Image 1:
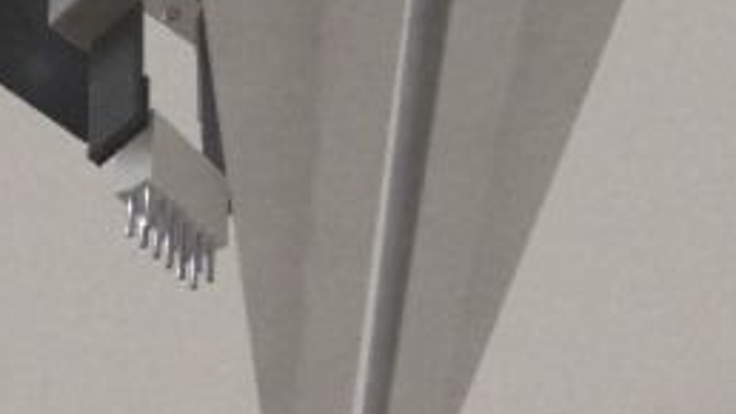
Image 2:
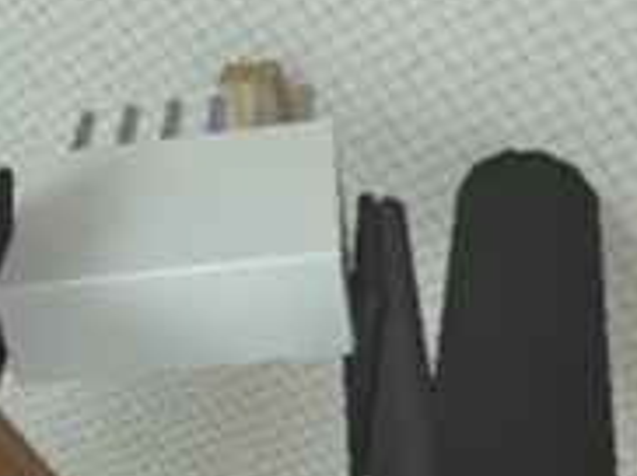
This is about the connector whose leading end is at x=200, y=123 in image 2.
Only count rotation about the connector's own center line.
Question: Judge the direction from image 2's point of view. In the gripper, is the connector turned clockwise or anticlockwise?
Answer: anticlockwise

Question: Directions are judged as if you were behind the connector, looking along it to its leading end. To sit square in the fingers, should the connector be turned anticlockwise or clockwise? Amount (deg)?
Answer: clockwise, 12.2°

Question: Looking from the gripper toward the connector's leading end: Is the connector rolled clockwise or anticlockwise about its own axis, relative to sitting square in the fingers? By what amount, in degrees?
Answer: anticlockwise, 12.2°

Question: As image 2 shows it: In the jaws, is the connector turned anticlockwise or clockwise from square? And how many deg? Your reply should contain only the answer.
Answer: anticlockwise, 12.2°
